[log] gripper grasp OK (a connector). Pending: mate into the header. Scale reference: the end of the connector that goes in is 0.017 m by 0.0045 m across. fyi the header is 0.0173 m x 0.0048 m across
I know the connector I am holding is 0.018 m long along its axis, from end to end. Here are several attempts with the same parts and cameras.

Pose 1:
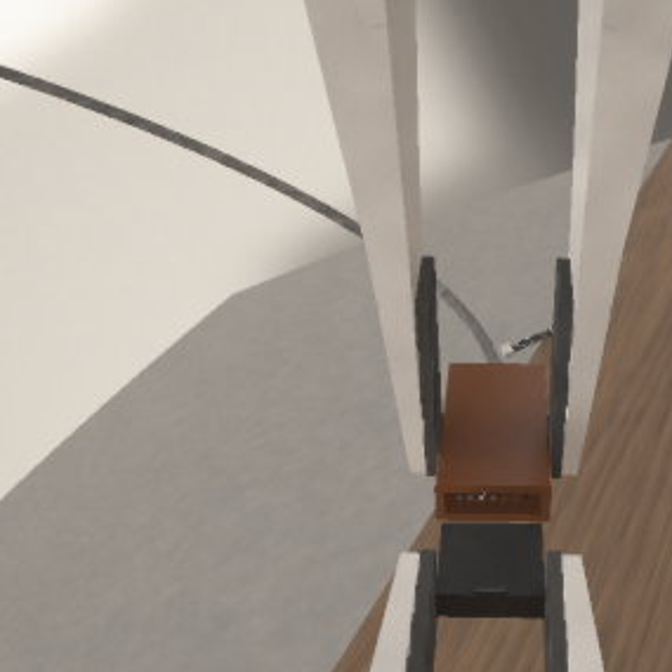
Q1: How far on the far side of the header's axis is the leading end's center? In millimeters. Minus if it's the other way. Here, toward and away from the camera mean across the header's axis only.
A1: 0.0
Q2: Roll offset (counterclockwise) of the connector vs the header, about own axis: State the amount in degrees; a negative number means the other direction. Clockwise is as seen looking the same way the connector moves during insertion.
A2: 0
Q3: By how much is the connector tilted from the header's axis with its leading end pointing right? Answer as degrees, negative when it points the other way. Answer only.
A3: 0
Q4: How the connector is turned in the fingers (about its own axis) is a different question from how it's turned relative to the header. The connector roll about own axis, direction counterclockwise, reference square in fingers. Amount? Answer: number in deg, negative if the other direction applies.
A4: 0
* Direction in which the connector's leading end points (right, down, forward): [0.02, -0.60, 0.80]

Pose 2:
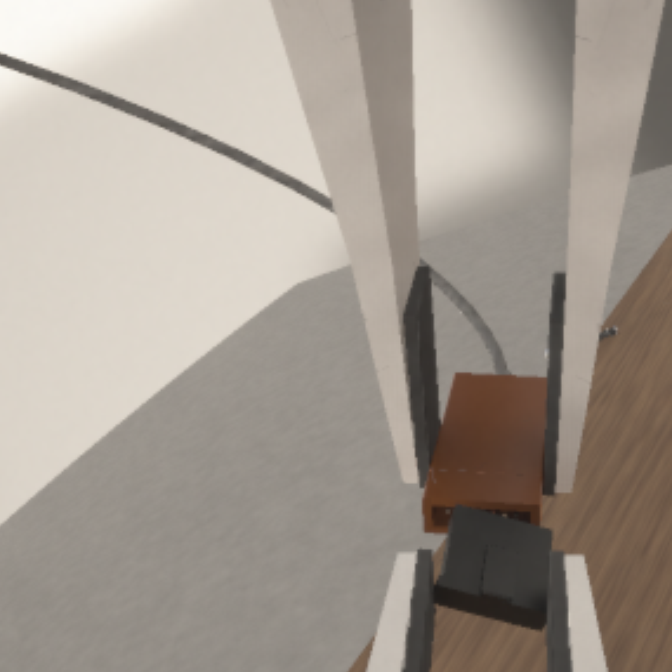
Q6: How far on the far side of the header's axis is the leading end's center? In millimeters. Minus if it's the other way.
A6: -2.9
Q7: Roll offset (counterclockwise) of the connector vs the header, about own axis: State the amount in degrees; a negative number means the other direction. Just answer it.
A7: -17
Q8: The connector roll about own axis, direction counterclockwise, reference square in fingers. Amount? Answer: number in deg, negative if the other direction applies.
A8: -16
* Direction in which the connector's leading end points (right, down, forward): [0.10, -0.69, 0.71]

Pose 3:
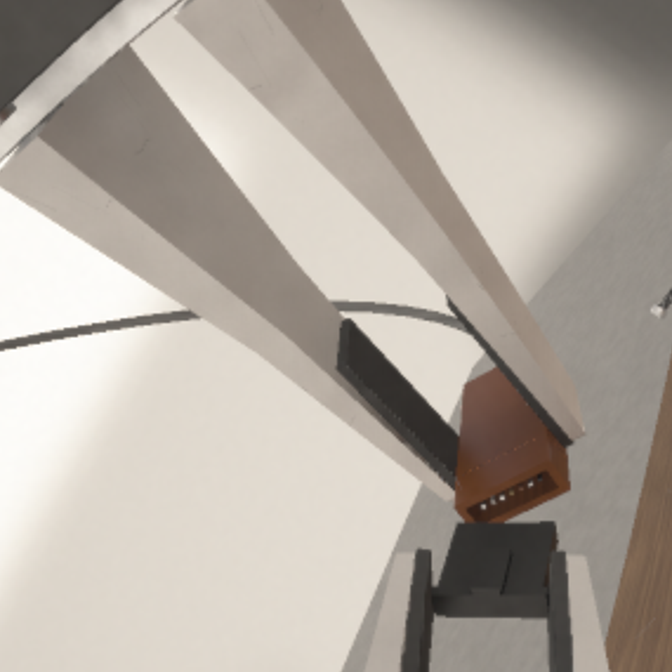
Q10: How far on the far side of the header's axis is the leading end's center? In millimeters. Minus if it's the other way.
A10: -2.3
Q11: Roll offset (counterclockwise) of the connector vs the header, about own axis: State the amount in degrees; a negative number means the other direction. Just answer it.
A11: -23
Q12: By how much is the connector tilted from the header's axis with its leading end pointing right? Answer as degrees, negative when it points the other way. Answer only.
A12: +9
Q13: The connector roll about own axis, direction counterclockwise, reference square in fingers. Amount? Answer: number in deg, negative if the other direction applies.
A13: +10
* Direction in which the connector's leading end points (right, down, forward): [0.17, -0.60, 0.78]

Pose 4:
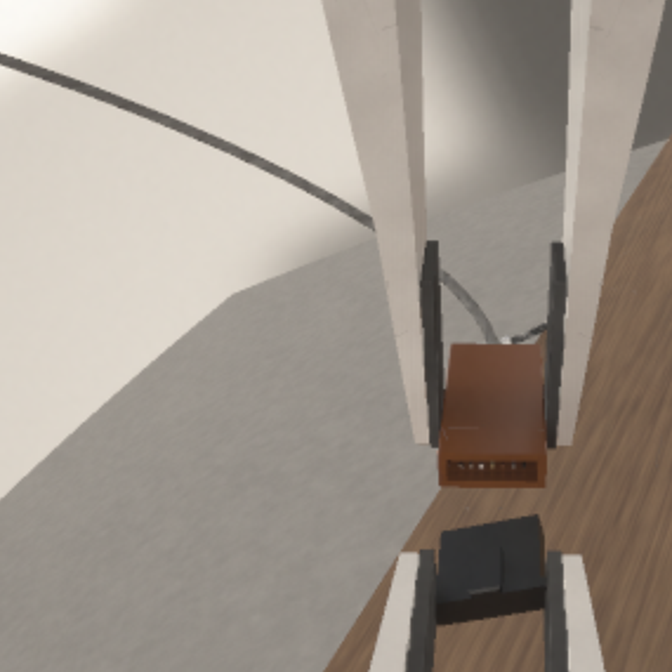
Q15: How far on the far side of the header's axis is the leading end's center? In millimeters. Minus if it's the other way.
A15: -2.1
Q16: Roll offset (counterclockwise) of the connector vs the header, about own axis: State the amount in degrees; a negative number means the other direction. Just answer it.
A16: +14
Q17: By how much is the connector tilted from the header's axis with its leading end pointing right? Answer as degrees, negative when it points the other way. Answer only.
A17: 0
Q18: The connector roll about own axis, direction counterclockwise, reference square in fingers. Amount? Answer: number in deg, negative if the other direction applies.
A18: +14
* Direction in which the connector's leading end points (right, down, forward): [0.02, -0.60, 0.80]
